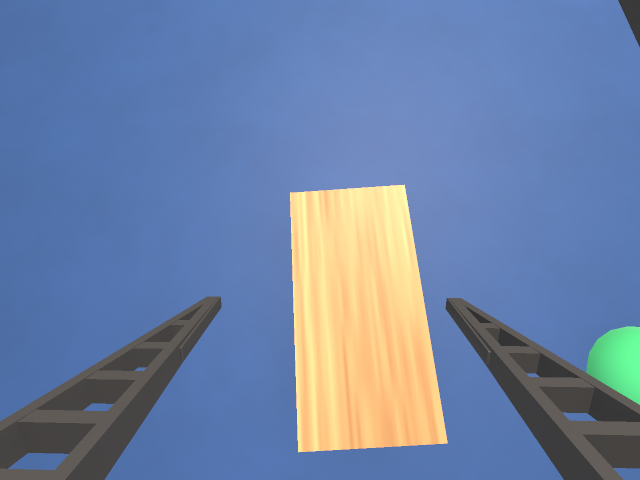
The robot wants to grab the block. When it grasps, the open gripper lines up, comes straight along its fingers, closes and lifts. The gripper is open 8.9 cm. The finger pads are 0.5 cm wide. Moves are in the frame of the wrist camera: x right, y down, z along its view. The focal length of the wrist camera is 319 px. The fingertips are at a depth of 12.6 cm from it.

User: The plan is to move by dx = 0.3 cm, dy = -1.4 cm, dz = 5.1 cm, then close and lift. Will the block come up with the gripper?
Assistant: Yes

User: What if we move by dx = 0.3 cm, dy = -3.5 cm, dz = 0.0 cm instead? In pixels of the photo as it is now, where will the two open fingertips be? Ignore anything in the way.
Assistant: (229, 213) and (454, 212)

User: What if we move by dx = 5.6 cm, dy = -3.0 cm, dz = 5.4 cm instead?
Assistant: (348, 230) and (508, 230)

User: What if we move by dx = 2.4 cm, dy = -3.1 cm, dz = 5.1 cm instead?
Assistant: (292, 229) and (453, 228)

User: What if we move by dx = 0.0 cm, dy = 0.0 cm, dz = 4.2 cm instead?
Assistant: (245, 286) and (414, 287)

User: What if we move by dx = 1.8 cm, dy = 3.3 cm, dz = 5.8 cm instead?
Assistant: (283, 338) and (438, 340)

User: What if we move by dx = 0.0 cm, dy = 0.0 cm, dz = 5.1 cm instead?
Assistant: (249, 284) and (409, 285)

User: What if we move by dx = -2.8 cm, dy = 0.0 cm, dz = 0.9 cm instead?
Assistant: (163, 297) and (370, 298)

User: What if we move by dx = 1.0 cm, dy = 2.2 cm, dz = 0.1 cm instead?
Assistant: (247, 355) and (470, 358)
